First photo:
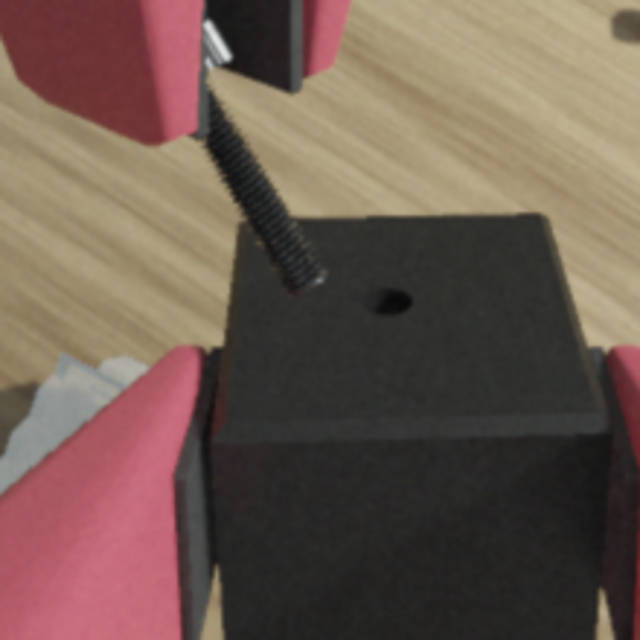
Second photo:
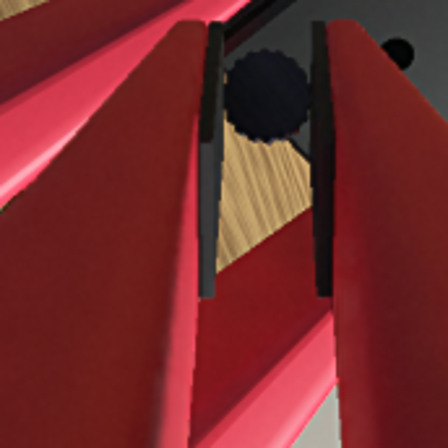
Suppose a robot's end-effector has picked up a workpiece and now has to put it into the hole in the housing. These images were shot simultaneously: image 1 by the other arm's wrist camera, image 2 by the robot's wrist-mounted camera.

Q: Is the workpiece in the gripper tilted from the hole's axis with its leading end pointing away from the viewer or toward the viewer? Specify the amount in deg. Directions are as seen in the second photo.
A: Away, 35°

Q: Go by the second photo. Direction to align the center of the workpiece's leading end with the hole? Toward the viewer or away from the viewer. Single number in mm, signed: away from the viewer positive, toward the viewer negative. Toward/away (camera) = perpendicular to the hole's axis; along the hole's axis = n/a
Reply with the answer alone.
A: -1.1

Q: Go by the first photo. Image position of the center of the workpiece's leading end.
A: x=308, y=285

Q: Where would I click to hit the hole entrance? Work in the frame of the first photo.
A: x=388, y=301

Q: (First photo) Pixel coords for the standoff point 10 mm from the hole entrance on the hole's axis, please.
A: x=388, y=209

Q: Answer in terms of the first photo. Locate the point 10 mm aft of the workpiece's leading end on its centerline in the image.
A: x=247, y=183

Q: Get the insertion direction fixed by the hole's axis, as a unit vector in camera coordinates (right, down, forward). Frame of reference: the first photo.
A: [-0.01, 0.92, 0.40]

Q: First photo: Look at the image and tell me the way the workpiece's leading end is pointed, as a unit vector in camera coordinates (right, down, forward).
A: [0.50, 0.86, 0.09]

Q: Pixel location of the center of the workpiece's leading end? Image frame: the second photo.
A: x=285, y=115

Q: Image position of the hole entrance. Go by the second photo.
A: x=396, y=54

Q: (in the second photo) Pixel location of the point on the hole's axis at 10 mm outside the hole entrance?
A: x=404, y=92

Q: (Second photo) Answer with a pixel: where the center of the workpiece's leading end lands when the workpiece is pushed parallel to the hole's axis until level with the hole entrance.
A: x=284, y=76

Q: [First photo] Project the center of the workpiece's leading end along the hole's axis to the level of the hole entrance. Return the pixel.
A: x=311, y=384

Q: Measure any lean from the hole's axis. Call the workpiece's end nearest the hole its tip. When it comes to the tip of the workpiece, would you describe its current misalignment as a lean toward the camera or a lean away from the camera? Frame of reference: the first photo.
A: Toward
